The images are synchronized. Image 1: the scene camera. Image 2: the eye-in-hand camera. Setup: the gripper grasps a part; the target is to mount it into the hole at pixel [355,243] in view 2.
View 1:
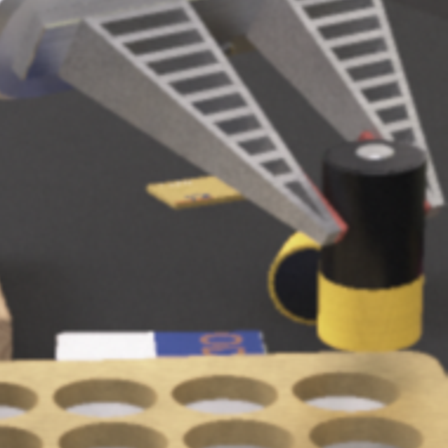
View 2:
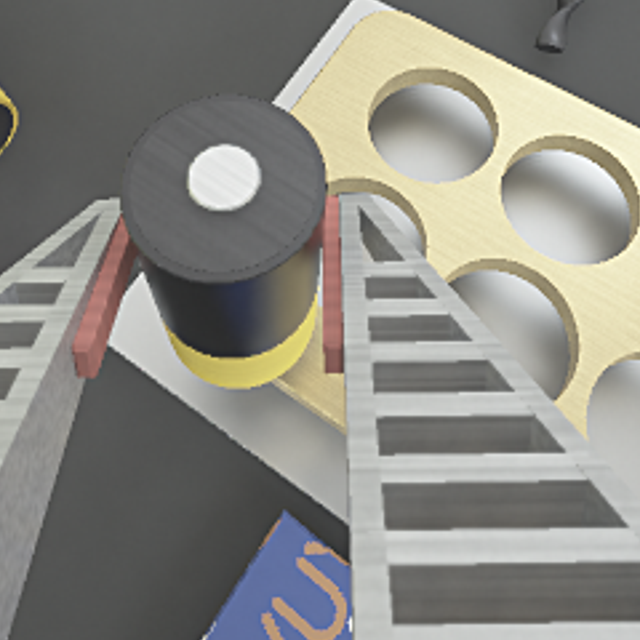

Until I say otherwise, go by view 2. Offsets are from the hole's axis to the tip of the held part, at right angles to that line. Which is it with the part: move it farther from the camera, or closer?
Move it farther from the camera, 11.3 mm.
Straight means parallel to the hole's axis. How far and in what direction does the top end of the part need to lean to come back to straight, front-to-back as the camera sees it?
2° toward the camera
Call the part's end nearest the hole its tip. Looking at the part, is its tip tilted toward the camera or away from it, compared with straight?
toward
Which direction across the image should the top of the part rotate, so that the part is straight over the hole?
Left
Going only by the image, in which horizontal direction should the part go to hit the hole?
Rightward
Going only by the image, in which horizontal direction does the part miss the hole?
Leftward
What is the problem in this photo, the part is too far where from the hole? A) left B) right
A
